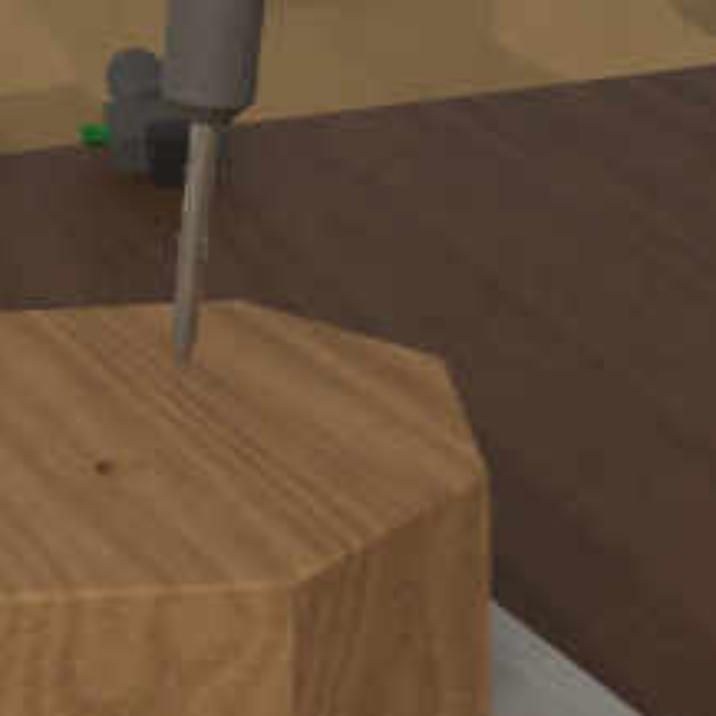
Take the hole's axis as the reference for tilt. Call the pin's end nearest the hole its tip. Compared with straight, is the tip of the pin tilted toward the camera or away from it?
The tip is tilted 3.2° toward the camera.
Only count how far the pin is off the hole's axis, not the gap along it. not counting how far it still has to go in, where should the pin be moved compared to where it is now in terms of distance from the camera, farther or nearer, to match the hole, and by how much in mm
farther, 6.0 mm
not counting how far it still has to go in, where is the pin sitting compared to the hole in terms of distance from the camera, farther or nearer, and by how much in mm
nearer, 6.0 mm
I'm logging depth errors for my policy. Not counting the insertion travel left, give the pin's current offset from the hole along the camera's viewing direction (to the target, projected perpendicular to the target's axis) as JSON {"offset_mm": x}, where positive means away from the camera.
{"offset_mm": -6.0}
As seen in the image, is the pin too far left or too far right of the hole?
Too far right
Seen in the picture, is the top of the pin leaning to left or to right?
right
